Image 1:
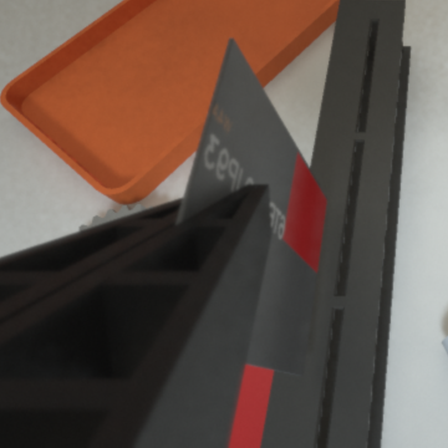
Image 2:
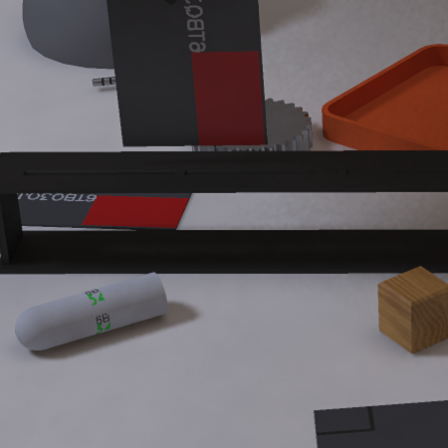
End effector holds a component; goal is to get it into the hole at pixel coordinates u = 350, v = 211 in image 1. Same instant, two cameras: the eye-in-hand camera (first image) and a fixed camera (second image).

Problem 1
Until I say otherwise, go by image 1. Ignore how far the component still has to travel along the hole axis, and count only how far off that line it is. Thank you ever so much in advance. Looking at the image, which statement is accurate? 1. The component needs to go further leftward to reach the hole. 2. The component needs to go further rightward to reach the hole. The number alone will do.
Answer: 2

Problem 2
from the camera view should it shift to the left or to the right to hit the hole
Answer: to the right

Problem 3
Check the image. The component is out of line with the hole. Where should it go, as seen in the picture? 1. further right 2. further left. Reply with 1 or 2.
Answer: 1

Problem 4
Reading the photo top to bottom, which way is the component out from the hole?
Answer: Toward the bottom

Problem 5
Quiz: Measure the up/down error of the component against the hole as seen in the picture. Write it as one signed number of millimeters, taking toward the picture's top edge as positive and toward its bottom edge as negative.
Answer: -25 mm

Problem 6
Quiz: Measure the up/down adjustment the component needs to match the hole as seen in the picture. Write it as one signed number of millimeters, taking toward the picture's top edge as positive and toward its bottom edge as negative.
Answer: +25 mm
